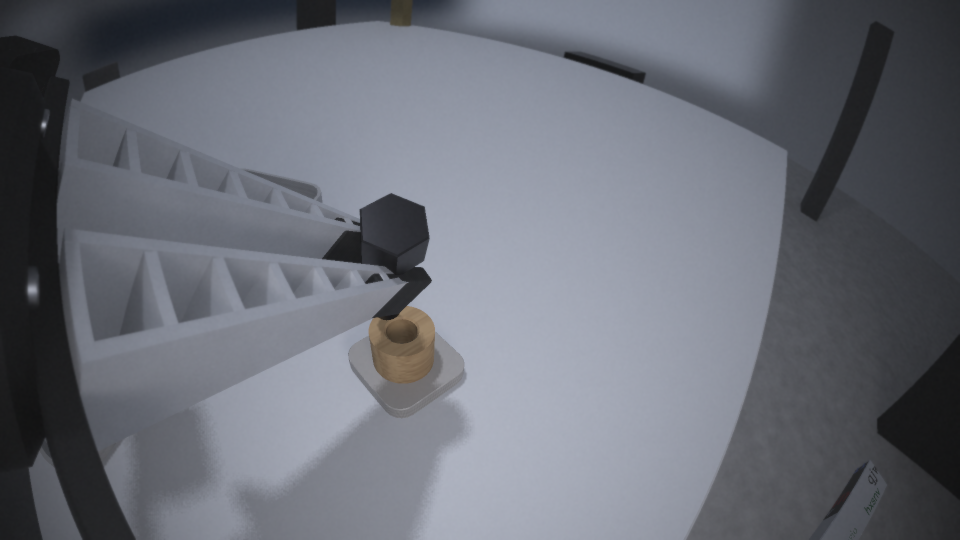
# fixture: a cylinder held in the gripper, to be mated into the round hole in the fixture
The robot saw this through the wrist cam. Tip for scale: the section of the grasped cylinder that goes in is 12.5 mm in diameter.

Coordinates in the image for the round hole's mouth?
(401, 329)

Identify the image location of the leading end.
(386, 307)

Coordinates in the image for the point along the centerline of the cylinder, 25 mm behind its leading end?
(388, 281)

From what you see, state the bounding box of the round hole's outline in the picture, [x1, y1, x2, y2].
[385, 317, 417, 342]

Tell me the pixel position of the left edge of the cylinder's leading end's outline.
(374, 307)

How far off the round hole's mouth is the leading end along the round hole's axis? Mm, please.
8 mm

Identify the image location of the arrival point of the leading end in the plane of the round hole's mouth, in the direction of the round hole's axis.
(387, 320)

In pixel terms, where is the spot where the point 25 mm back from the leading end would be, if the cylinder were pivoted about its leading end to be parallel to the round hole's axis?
(383, 261)

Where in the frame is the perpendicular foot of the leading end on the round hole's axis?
(401, 316)

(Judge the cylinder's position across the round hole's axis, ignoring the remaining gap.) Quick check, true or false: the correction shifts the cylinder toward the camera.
True

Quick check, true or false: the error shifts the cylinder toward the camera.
False

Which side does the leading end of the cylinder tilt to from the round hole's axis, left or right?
left

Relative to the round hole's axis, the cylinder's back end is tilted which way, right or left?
right

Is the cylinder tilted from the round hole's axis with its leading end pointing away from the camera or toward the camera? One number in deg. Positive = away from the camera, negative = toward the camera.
22

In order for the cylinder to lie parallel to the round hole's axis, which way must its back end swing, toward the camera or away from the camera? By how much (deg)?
away, 22°
